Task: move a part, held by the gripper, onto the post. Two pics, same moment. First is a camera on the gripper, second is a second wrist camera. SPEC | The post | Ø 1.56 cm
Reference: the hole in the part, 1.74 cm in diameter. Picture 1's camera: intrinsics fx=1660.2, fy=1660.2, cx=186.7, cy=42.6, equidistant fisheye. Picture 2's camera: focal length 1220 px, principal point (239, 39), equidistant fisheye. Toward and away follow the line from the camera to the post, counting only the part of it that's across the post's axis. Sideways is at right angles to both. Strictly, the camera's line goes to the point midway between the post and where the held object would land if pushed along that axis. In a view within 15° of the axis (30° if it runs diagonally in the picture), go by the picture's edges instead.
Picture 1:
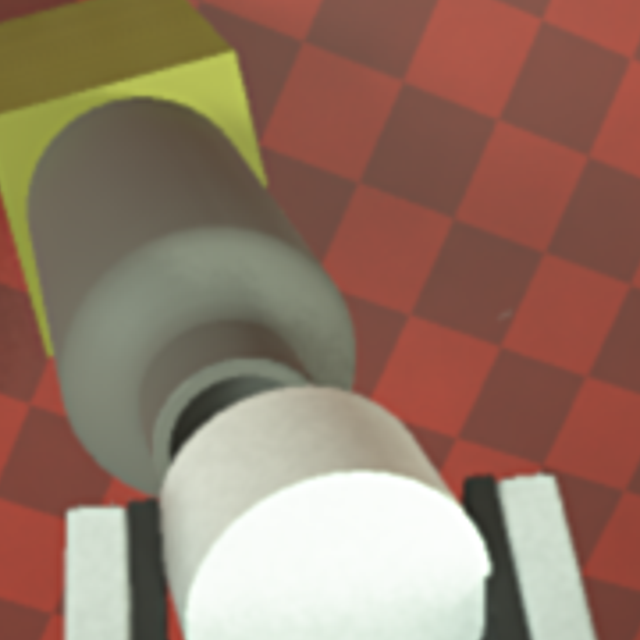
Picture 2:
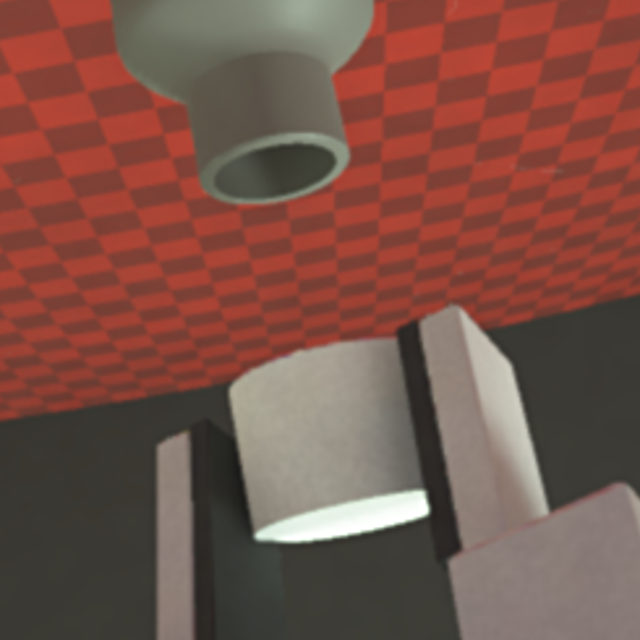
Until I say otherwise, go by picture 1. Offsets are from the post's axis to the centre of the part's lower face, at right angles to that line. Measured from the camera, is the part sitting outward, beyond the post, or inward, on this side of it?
Inward

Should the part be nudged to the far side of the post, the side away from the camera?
Yes

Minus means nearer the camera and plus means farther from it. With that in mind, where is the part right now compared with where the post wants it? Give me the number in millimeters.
-3.6 mm
